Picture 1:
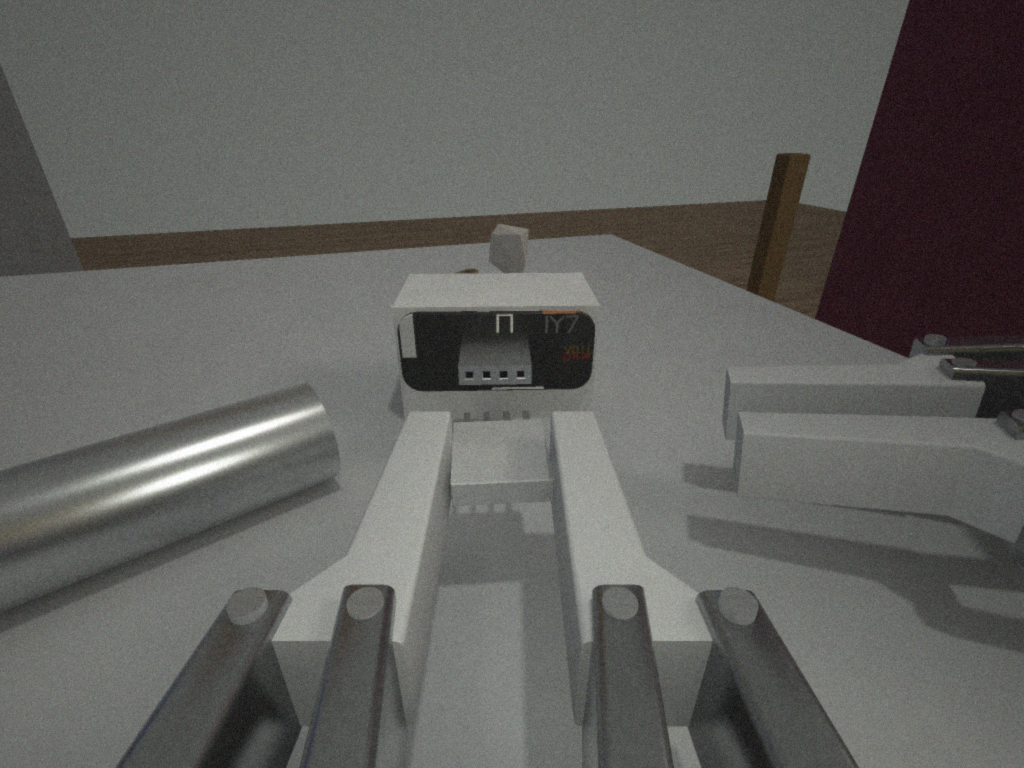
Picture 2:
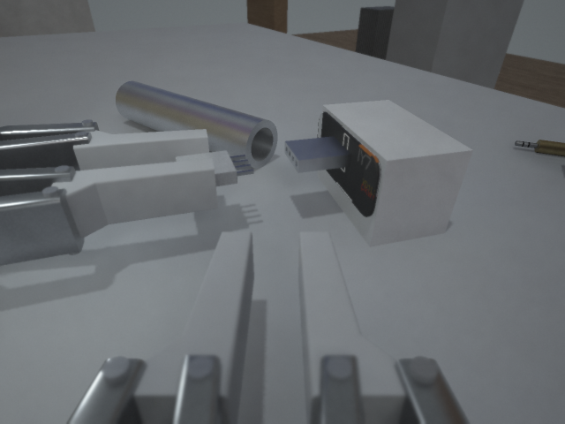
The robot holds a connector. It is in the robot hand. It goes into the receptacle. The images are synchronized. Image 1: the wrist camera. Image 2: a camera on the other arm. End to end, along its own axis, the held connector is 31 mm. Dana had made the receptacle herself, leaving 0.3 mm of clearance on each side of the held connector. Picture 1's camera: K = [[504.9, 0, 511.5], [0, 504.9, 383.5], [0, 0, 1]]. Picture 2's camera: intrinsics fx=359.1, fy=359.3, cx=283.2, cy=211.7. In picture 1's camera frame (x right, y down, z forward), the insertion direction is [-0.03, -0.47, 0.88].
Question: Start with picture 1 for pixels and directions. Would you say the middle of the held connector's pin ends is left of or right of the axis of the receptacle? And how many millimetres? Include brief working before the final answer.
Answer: Leading end at (496, 413), receptacle at (495, 375)
Gap along the axis ≈ 20.0 mm
Pushed straight in, it lands at (496, 378)
Its miss has a component of 1.0 px right
Scale that way ≈ 3.39 px/mm
Offset = 1.0 / 3.39 = 0.3 mm
=> 0.3 mm right
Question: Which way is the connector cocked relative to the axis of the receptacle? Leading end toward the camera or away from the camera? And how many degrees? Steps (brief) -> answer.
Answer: If it were straight, the connector would be seen about 31° from end-on
It's seen about 32° from end-on
Its rear end leans 32 - 31 = 1° away from the camera, so its leading end points toward the camera
=> 1° toward
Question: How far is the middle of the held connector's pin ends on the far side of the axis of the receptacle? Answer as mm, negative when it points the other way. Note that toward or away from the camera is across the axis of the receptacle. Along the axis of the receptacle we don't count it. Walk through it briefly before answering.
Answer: Picture 1: leading end at (496, 413), receptacle at (495, 375)
Picture 2: leading end at (249, 163), receptacle at (291, 156)
Let g be the gap along the axis, d the offset away from picture 1's camera, and s the offset to the right in picture 1
s ≈ 0.3 mm
In picture 1 it looks 10.1 mm out along the axis: 0.45 g + 0.89 d = 10.1
In picture 2 it looks 19.3 mm out along the axis: 0.96 g + 0.13 d - 0.24 s = 19.3
Solving: g = 20.0 mm, d = 1.2 mm
=> 1.2
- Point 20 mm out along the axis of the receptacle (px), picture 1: (495, 409)
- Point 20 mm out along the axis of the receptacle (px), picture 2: (249, 161)
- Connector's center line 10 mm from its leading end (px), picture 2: (227, 166)
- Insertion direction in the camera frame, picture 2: [0.96, -0.14, 0.24]
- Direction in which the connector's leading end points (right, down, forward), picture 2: [0.95, -0.17, 0.27]
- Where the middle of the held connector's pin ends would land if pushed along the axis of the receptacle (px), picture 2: (291, 159)
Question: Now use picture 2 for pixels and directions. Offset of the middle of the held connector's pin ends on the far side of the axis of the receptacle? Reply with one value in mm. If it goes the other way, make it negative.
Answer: 0.3
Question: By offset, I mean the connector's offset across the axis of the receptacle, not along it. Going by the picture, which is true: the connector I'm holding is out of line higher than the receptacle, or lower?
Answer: lower
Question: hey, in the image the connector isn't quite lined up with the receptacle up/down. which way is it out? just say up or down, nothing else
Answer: down
